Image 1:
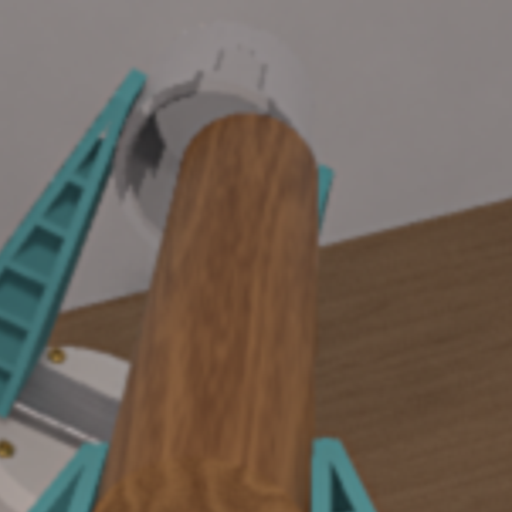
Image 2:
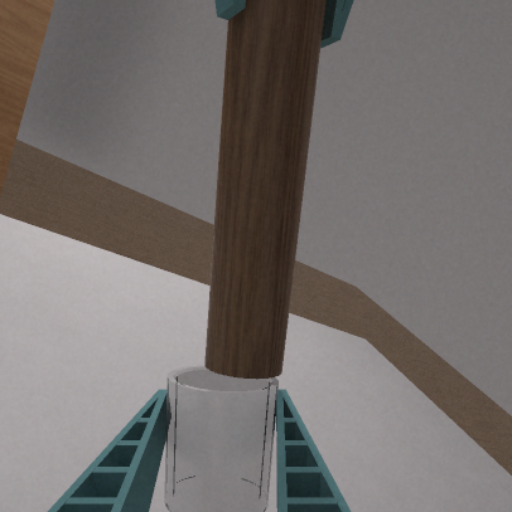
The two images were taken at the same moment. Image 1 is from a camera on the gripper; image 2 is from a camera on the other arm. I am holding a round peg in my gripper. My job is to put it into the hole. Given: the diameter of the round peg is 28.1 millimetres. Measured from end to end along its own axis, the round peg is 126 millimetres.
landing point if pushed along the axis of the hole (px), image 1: (250,175)
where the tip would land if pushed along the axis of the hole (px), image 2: (243,376)
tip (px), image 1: (249,181)
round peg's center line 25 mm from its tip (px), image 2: (250,298)
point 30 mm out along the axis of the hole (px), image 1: (198,231)
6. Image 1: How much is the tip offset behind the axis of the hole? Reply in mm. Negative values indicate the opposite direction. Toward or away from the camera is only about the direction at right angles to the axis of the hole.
-2
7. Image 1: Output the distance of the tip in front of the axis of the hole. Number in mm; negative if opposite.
+2
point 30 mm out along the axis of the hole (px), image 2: (228,292)
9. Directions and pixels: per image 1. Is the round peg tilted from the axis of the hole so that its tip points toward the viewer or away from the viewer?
toward
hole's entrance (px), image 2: (223,377)
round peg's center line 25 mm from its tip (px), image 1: (242,230)
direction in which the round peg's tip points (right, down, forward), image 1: [-0.01, -0.55, 0.83]
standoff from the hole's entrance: 3 mm
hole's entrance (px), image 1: (212,177)
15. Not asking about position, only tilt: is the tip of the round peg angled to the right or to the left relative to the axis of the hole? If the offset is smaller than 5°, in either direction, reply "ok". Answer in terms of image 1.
ok
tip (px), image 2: (243,367)
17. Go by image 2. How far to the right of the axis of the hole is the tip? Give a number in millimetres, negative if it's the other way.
+7
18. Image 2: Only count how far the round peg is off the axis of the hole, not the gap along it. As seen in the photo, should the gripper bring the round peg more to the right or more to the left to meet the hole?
It should bring it more to the left.
